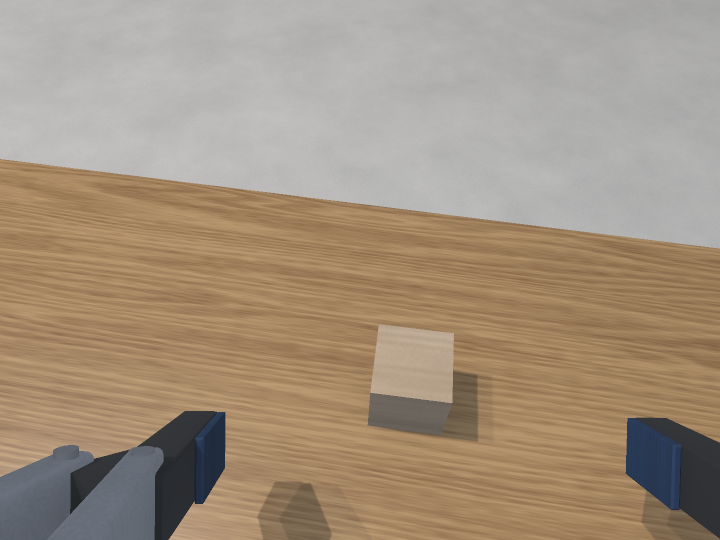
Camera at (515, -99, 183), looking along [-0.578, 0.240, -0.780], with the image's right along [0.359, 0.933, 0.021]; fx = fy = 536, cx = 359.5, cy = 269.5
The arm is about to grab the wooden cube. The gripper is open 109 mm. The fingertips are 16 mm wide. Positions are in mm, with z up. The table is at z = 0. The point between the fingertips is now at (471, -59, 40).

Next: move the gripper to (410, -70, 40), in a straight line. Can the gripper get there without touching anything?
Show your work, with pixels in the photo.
Path of the gripper's tip: (426, 442) to (318, 283)
Height above the table: 40 mm to 40 mm
Nothing is in the way.
Answer: Yes

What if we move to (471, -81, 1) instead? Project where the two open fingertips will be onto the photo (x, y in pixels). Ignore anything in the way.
(179, 510) and (520, 514)

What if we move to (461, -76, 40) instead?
(157, 427) and (553, 433)
